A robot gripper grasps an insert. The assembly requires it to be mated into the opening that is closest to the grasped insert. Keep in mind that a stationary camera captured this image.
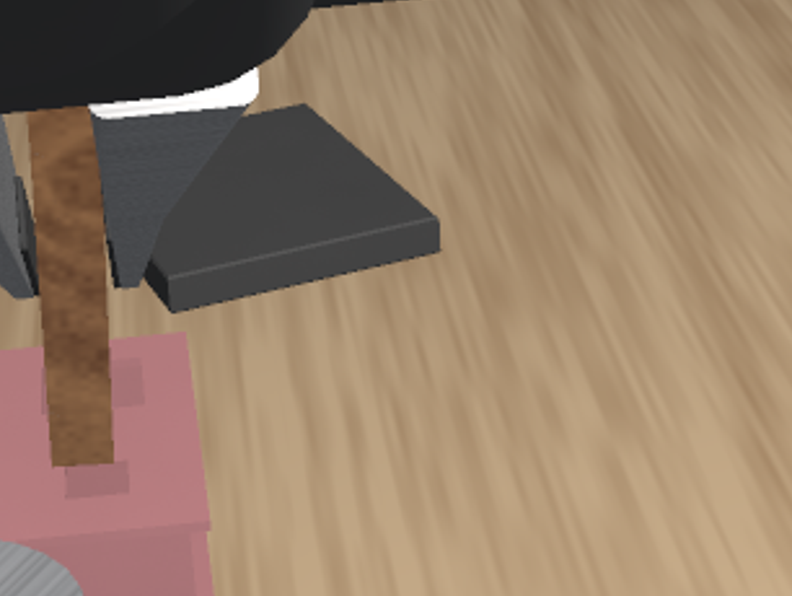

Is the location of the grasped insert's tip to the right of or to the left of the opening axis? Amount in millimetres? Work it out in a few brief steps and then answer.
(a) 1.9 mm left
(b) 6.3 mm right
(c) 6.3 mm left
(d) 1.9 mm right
Tip at (81, 444), opening at (97, 479)
Gap along the axis ≈ 7.7 mm
Pushed straight in, it lands at (86, 483)
Its miss has a component of 11.1 px to the left
Scale that way ≈ 5.89 px/mm
Offset = 11.1 / 5.89 = 1.9 mm
Final answer: a
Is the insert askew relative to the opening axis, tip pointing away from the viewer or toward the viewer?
away
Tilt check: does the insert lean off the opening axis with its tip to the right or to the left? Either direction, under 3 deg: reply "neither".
neither
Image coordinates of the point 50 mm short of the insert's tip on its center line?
(69, 228)
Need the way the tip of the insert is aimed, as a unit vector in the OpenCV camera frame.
[0.02, 0.76, 0.65]
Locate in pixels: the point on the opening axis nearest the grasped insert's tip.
(92, 440)
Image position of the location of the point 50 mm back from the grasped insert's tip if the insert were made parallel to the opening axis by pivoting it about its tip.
(50, 171)
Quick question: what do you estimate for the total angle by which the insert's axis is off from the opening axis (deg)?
19 deg
